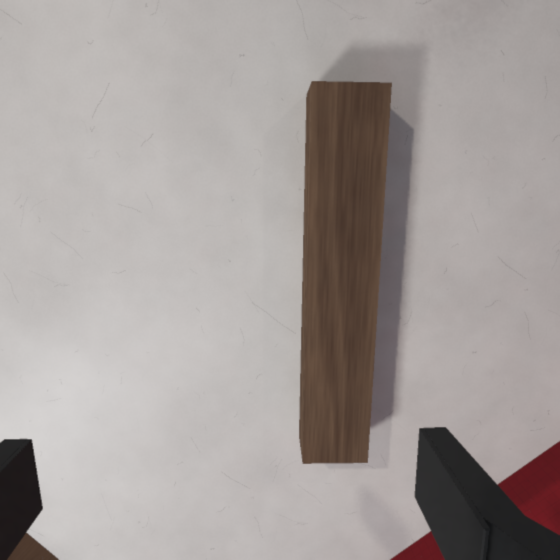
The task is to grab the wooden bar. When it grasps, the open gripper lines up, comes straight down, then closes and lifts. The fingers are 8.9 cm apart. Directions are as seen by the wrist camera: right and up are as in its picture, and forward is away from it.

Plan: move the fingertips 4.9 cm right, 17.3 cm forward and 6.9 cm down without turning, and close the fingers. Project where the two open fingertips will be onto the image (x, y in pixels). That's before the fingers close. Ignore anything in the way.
[268, 452] and [401, 448]

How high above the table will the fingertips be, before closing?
1.0 cm

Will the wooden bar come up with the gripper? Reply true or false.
true
